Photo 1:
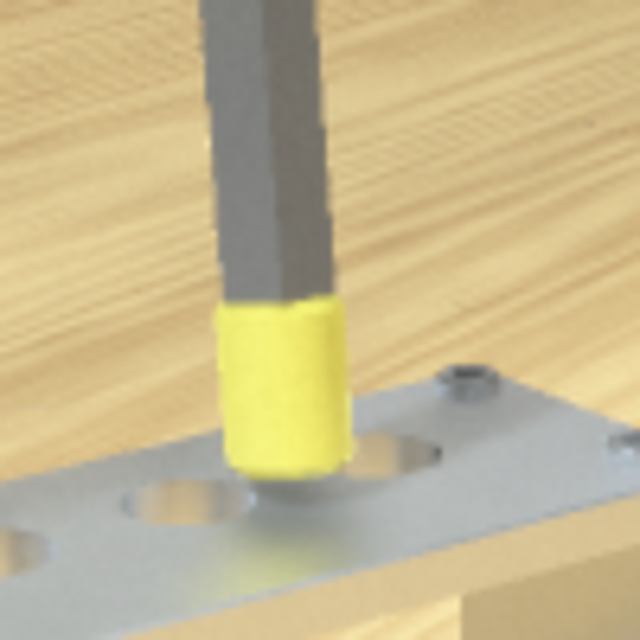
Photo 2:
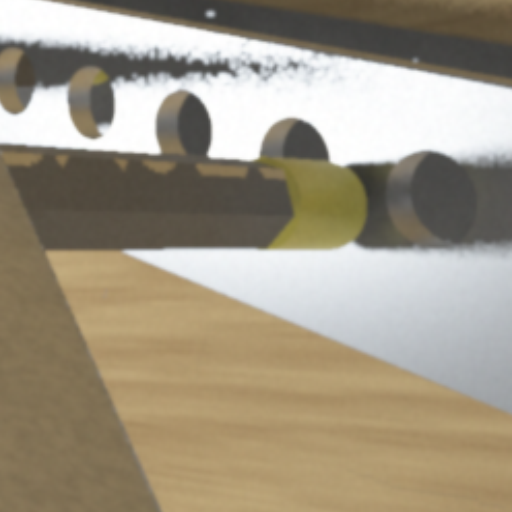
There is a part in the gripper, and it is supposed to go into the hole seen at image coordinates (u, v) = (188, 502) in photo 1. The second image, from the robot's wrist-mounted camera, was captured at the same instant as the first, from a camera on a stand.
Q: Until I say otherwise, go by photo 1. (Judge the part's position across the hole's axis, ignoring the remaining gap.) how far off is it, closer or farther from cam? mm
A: farther, 1.3 mm
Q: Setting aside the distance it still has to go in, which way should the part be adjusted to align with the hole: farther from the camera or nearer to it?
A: Nearer
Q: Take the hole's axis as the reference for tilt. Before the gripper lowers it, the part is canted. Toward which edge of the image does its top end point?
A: Left
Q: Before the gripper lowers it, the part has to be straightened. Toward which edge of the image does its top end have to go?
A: Right
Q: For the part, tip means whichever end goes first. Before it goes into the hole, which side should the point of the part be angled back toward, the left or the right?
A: It should be angled back toward the left.
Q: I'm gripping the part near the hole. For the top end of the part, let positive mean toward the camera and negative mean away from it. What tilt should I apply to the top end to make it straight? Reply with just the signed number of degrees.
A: 7
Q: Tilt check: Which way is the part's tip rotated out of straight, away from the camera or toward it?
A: The tip is rotated 7° toward the camera.
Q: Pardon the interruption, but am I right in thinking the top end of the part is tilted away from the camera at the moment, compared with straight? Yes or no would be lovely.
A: Yes
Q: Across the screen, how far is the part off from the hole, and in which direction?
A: 8.2 mm to the right
